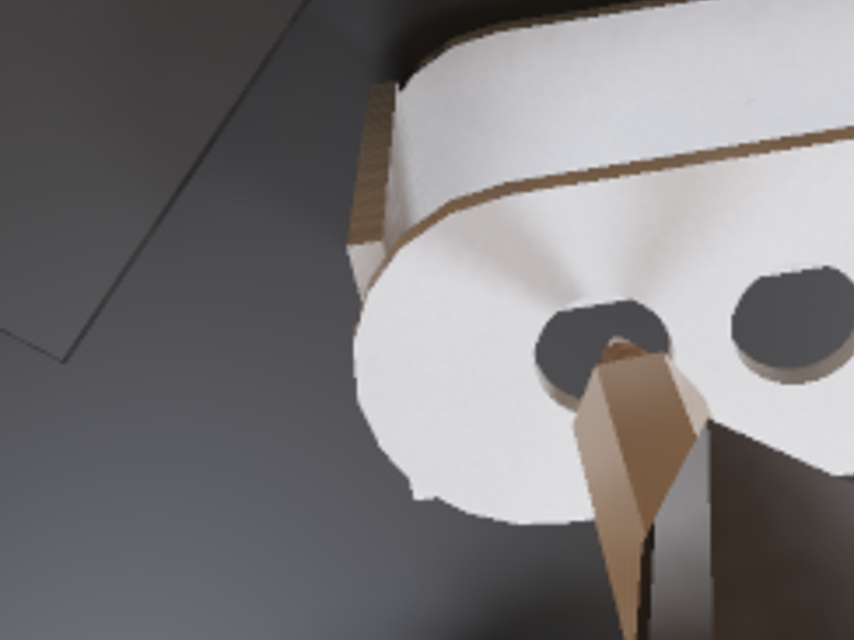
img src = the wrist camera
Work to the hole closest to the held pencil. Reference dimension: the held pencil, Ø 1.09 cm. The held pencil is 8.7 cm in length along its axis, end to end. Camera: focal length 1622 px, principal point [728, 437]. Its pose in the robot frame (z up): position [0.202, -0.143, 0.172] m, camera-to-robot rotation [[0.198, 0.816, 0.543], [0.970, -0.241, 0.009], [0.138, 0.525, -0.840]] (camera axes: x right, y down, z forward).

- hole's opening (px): [604, 357]
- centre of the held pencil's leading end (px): [615, 342]
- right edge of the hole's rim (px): [673, 346]
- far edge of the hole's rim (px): [613, 416]
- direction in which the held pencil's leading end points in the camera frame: [-0.19, -0.45, 0.87]
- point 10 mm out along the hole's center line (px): [612, 415]
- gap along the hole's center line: 1.1 mm
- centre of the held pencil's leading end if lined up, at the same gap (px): [604, 363]
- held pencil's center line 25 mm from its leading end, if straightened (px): [642, 501]
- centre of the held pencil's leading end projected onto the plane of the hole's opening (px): [614, 336]

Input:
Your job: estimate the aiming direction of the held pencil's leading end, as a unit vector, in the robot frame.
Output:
[0.07, -0.07, -0.99]

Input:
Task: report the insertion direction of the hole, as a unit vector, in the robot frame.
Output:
[0.00, 0.00, -1.00]

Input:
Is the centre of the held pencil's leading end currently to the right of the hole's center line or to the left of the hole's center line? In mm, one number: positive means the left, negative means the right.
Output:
-1.2

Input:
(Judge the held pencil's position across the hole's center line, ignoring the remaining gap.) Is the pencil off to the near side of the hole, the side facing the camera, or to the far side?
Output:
near

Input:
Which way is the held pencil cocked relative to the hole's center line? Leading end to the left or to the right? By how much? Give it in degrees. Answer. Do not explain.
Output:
left, 4°

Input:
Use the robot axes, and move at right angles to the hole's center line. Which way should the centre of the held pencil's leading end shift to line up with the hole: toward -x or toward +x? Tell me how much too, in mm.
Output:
+x, 1.8 mm

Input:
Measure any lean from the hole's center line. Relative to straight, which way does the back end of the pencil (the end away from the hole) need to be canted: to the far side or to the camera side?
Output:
Far side
